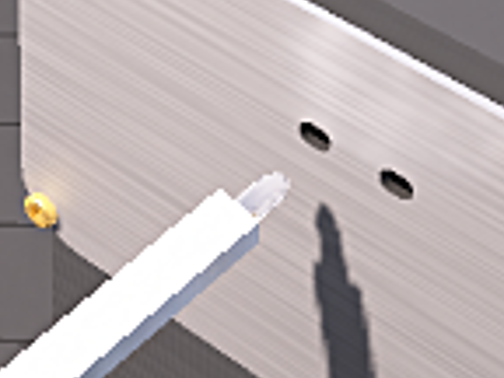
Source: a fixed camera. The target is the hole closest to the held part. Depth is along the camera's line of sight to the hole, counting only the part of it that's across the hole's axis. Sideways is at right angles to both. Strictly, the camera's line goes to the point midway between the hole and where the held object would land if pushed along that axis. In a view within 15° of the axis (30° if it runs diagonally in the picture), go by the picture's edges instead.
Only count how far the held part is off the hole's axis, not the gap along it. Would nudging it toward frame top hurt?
No
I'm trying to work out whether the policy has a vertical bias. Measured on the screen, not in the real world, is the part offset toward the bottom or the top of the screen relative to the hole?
Bottom
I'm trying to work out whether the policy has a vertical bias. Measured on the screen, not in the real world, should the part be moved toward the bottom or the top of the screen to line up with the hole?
Top
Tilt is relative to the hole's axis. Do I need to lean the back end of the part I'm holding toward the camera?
Yes.
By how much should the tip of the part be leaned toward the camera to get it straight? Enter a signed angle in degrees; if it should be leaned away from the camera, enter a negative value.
-13°
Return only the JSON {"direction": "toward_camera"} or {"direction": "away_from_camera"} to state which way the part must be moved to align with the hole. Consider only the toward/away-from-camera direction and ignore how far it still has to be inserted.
{"direction": "toward_camera"}
